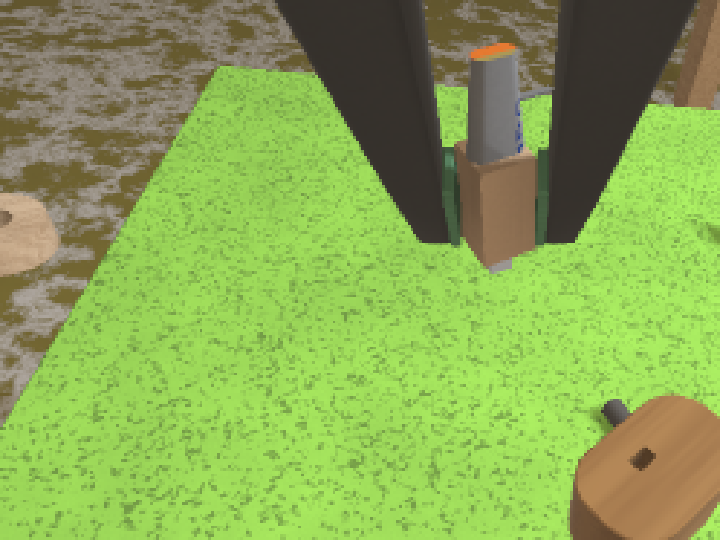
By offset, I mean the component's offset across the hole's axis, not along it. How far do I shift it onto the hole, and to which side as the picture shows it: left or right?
26.0 mm to the right

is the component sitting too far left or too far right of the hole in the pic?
too far left

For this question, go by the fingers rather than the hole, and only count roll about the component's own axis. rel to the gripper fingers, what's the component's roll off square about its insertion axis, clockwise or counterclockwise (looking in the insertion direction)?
counterclockwise

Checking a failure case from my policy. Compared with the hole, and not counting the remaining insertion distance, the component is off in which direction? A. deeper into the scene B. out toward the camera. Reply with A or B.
A
